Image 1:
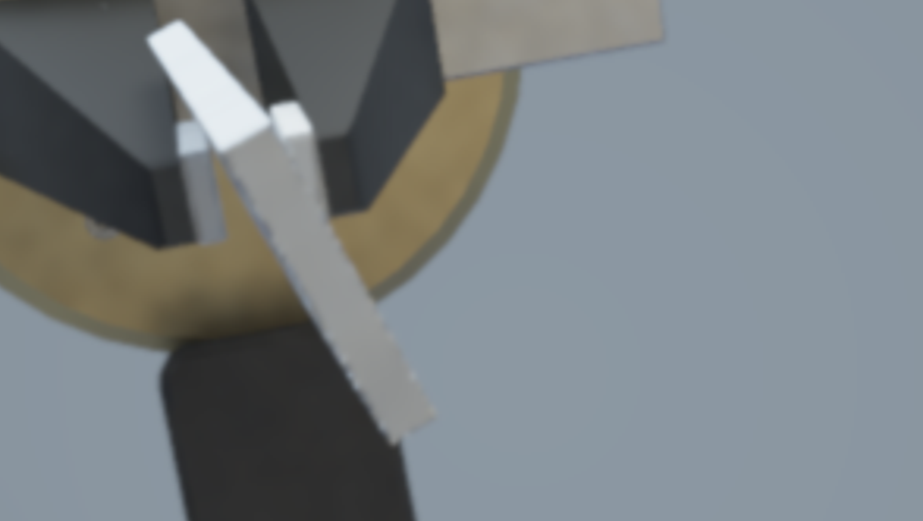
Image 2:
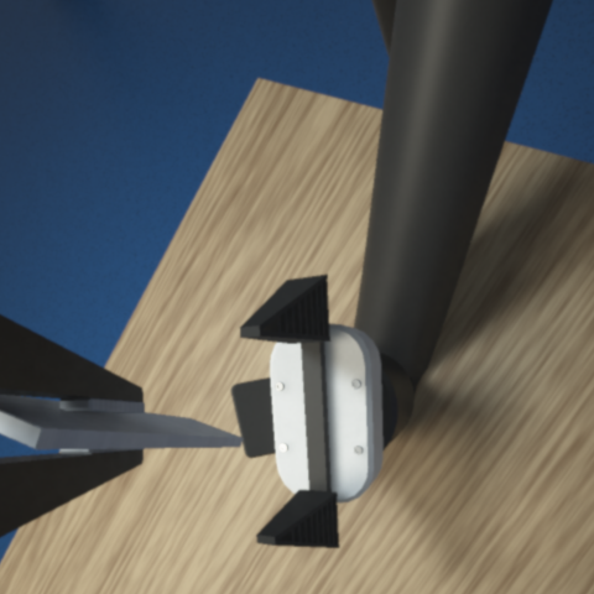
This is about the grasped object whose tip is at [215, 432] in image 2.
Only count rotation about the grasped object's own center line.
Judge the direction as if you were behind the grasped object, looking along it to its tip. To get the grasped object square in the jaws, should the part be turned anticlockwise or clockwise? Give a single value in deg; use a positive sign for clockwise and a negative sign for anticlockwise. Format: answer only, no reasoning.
-19

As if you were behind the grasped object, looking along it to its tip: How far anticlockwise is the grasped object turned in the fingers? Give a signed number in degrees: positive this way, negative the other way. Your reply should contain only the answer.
-19

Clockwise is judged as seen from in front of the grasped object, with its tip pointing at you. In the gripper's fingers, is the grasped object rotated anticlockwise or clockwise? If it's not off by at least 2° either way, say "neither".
anticlockwise

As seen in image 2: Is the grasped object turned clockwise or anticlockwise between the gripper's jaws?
clockwise
